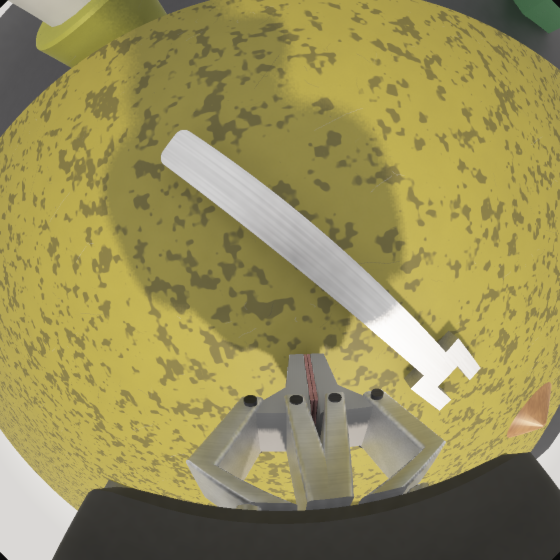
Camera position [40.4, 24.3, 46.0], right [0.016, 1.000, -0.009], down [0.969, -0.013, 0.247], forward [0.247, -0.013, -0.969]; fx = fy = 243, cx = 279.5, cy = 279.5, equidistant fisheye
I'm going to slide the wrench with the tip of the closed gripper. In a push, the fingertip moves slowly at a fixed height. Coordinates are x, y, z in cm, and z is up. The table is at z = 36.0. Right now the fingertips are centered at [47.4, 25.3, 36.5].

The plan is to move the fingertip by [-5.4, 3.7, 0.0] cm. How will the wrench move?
It slides, and turns clockwise by about 20° (seen from above).

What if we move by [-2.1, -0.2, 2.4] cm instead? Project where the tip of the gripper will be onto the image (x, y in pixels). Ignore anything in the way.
[308, 366]
